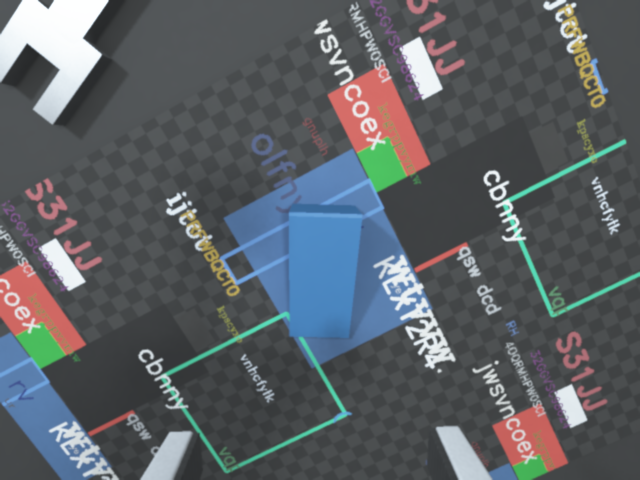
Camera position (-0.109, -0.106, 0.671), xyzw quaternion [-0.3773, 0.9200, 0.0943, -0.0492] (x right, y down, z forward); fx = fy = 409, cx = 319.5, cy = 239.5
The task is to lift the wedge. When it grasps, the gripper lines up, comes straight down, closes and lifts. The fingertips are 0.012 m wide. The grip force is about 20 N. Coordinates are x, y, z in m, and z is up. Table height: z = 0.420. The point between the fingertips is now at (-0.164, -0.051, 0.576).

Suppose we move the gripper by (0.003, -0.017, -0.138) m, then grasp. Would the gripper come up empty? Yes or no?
No

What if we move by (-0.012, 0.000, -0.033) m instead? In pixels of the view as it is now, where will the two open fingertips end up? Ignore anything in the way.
(253, 404) and (424, 401)

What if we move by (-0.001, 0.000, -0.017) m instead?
(219, 412) and (414, 409)
